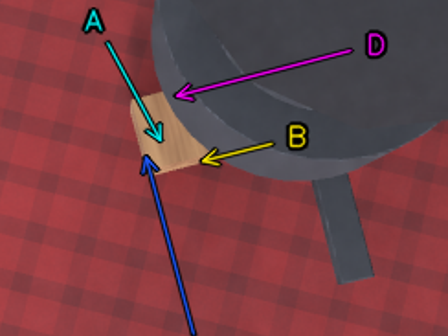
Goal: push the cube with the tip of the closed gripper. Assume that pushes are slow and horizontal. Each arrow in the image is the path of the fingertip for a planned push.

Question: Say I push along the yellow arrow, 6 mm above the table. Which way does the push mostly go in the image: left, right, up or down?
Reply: left

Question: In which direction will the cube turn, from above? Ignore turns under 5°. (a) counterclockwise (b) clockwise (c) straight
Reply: b
